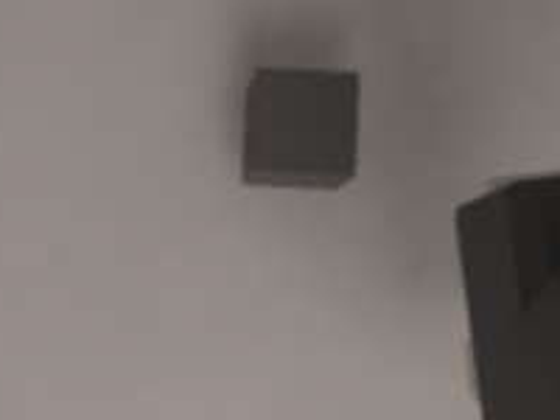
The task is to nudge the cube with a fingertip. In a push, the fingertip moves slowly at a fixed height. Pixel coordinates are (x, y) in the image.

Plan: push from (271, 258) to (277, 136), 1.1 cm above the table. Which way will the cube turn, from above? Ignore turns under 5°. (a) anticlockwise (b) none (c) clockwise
c
